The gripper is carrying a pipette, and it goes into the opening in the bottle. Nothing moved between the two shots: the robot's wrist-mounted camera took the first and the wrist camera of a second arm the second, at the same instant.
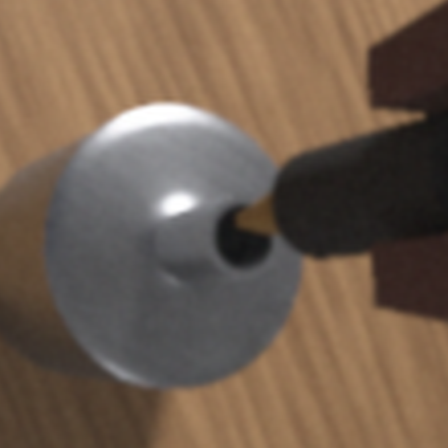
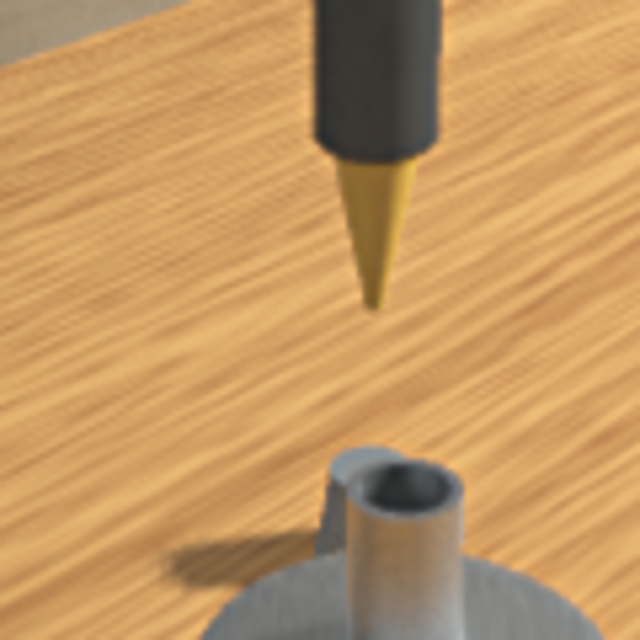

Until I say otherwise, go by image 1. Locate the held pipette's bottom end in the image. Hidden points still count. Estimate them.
(242, 220)
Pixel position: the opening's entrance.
(243, 236)
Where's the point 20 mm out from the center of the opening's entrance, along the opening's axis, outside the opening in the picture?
(302, 227)
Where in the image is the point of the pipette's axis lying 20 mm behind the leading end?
(310, 206)
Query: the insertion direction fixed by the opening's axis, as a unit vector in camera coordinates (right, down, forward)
[-0.32, 0.00, 0.95]
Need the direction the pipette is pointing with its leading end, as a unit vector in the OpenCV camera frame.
[-0.32, 0.01, 0.95]
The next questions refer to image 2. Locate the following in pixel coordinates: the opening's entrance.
(404, 488)
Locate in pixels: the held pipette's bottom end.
(373, 308)
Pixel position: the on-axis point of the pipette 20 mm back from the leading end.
(375, 155)
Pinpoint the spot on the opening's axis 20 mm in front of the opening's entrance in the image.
(406, 342)
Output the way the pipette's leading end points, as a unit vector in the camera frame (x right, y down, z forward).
[0.03, 0.89, 0.46]
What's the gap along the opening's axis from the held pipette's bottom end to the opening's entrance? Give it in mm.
19.6 mm
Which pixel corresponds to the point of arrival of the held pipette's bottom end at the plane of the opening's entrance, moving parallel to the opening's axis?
(373, 447)
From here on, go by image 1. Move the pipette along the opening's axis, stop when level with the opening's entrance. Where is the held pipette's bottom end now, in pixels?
(189, 230)
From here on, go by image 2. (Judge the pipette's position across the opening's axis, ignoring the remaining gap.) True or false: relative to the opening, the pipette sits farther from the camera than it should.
True
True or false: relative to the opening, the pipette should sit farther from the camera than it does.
False
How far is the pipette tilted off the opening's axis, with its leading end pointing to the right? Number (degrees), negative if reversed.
0
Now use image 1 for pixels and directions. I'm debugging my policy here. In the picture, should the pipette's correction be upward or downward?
Downward
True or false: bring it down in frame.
True
